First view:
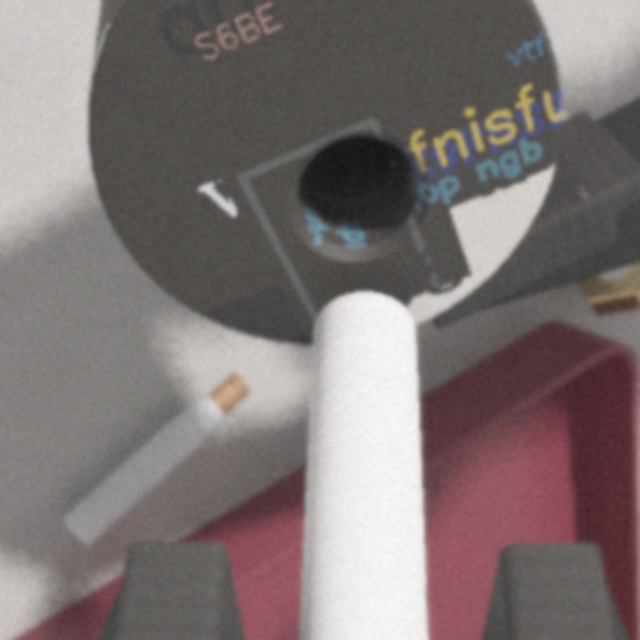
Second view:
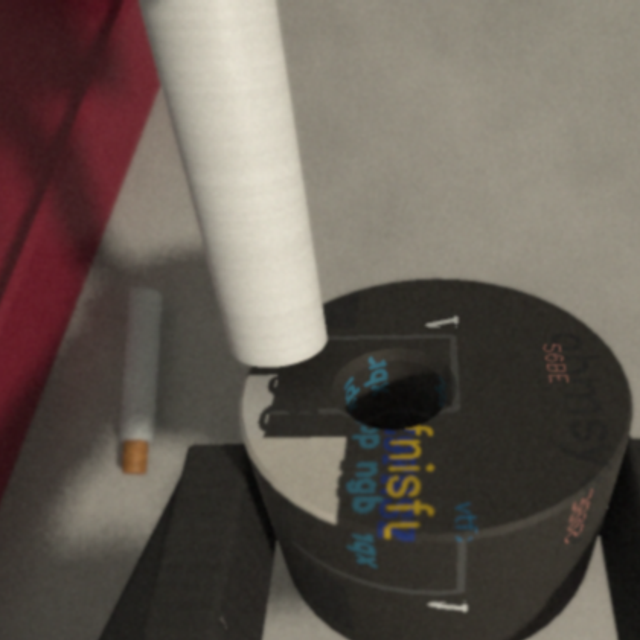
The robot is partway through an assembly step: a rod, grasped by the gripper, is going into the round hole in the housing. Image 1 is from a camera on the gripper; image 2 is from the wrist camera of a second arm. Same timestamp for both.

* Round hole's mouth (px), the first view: (359, 200)
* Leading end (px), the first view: (364, 332)
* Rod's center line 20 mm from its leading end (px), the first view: (363, 458)
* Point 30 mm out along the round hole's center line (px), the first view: (397, 381)
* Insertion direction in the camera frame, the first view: [-0.12, -0.78, 0.62]
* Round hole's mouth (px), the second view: (394, 386)
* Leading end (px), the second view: (279, 342)
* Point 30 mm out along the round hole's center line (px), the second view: (374, 139)
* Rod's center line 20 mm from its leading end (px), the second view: (246, 180)
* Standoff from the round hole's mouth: 3.2 mm
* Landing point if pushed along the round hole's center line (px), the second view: (284, 361)
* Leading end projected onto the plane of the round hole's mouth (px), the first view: (361, 316)

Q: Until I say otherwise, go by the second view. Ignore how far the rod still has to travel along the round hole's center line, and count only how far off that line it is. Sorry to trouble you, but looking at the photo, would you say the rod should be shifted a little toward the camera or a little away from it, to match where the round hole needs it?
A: toward

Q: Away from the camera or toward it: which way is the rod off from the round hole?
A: away

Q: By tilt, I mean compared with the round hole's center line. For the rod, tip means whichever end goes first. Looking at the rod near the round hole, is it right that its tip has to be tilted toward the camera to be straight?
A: No

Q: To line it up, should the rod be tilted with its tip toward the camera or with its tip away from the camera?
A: Tilt it 8° with its tip away from the camera.

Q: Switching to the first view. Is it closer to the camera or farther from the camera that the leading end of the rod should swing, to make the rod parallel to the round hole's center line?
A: Farther
